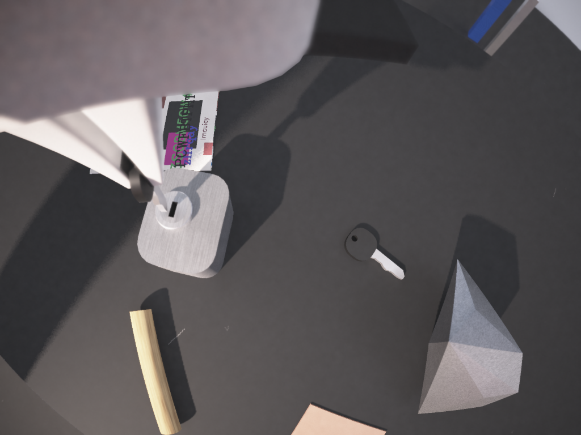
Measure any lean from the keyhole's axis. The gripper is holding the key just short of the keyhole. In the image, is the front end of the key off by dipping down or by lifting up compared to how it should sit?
down
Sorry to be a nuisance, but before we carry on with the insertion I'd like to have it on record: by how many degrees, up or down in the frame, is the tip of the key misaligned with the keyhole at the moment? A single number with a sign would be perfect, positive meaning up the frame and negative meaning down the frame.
-4°
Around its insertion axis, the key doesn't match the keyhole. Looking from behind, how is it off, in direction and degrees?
Counter-clockwise by 16°
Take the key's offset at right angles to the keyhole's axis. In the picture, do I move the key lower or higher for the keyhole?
Move it higher in the picture.
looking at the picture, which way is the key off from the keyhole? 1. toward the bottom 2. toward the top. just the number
1
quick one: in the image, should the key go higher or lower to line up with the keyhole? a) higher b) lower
a
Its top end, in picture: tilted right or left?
right
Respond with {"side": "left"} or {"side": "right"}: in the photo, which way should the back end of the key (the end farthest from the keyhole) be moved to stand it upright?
{"side": "left"}
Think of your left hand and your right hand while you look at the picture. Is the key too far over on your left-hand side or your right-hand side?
It's too far over on the left-hand side.
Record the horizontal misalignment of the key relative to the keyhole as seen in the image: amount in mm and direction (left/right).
3 mm left
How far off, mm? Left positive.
3 mm
